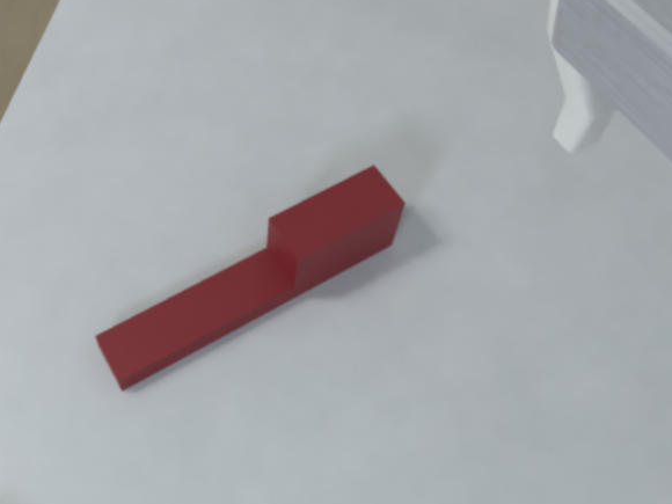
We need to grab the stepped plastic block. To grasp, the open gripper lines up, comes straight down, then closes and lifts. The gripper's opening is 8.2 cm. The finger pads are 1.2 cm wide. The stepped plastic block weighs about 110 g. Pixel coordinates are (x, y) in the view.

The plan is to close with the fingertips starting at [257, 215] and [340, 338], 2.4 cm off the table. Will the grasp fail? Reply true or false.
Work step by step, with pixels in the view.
Way in: clear.
The fingers overlap it by 2.2 cm from their tips.
Width at the pads: 2.7 cm
Once gripped, the pads press on it head-on.
Weight: about 110 g
Center of mass: [288, 260], 0.3 cm horizontally from the middle of where it's gripped
The pads can hold that.
Answer: false
